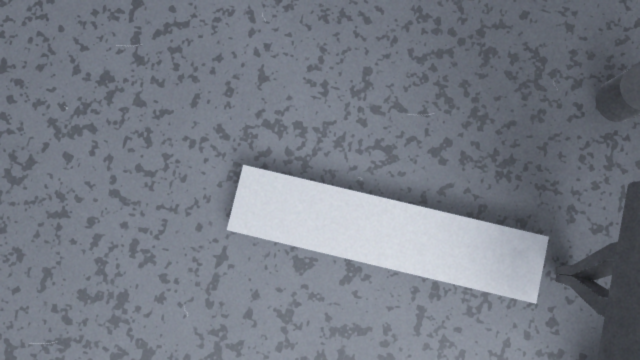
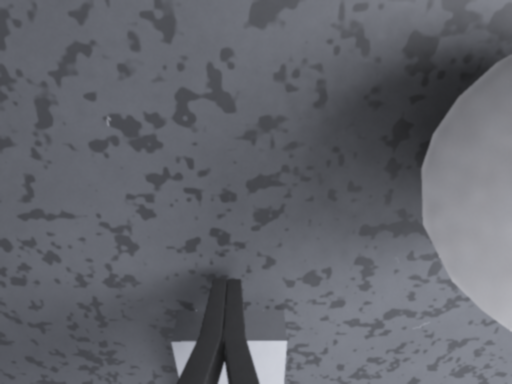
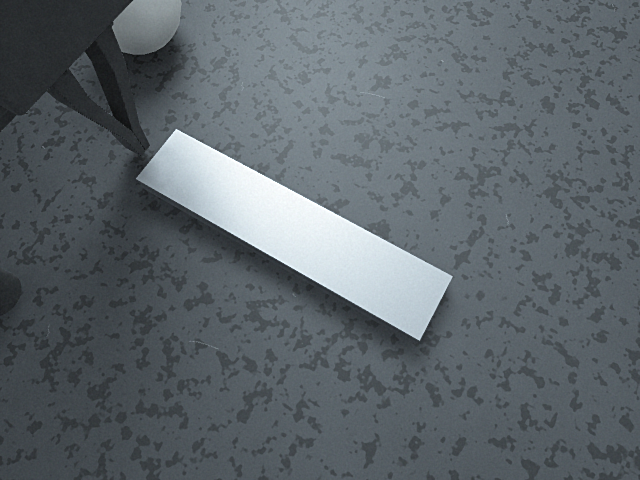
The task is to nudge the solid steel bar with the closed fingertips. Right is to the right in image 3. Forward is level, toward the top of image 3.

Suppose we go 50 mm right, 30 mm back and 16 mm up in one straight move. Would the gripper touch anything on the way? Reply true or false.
true
